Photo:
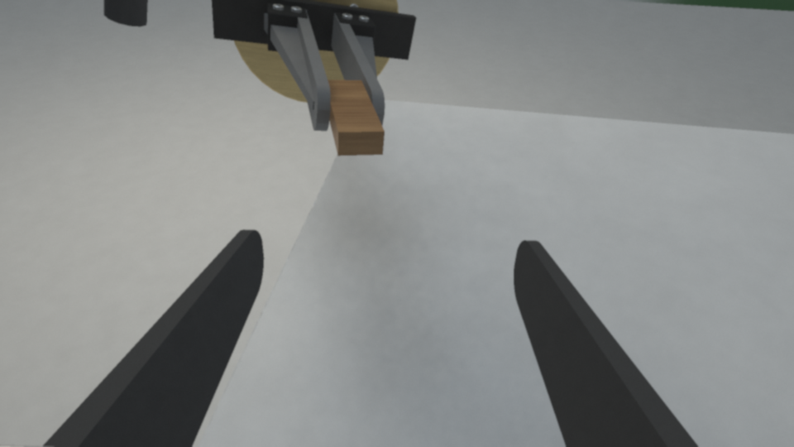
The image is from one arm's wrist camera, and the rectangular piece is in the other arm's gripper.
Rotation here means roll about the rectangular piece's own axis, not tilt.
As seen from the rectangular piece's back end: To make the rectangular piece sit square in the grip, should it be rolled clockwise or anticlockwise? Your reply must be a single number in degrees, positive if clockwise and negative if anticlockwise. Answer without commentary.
-4.9
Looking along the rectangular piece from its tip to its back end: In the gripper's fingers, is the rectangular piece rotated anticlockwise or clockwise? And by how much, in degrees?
Anticlockwise, 4.9 deg
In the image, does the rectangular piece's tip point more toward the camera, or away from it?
Toward
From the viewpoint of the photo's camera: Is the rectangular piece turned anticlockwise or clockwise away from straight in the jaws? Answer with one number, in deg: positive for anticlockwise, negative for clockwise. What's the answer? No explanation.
4.9
